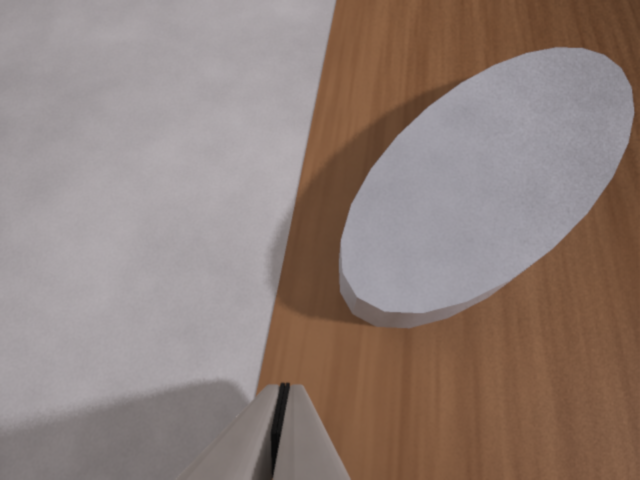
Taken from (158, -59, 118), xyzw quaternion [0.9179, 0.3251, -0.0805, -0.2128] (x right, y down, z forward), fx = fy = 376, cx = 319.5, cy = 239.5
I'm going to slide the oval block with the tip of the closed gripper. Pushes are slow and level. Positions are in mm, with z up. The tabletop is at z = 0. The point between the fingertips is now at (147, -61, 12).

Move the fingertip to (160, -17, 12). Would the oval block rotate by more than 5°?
No

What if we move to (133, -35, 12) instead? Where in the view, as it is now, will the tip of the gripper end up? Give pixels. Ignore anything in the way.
(308, 294)

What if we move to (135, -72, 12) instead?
(224, 403)
